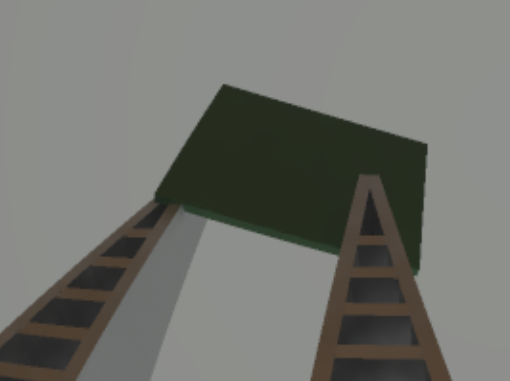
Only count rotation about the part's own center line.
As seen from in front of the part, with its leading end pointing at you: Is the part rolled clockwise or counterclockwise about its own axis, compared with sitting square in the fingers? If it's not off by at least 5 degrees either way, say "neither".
counterclockwise
